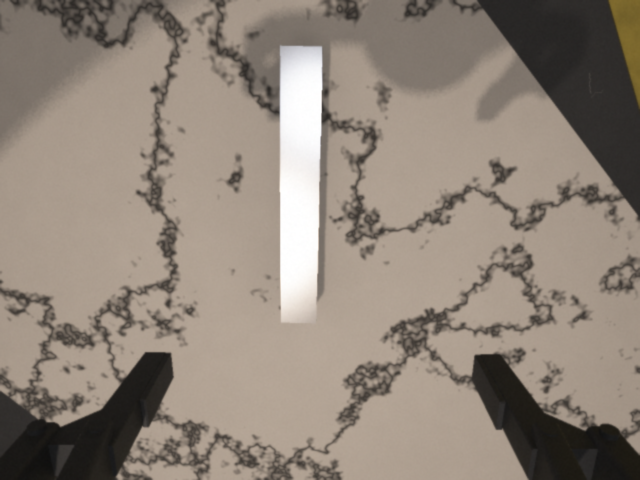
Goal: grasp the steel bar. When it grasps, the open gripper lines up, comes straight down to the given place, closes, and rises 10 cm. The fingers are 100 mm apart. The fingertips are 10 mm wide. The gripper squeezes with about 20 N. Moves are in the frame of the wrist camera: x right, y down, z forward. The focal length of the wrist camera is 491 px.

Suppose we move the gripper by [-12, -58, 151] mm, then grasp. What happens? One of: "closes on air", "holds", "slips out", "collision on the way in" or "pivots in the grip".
holds

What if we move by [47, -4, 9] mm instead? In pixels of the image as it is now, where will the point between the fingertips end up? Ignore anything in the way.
[454, 346]

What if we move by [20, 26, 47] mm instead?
[368, 398]

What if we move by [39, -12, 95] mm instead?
[394, 296]

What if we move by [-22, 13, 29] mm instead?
[266, 381]

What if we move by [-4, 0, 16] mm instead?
[310, 354]

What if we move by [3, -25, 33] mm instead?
[329, 282]
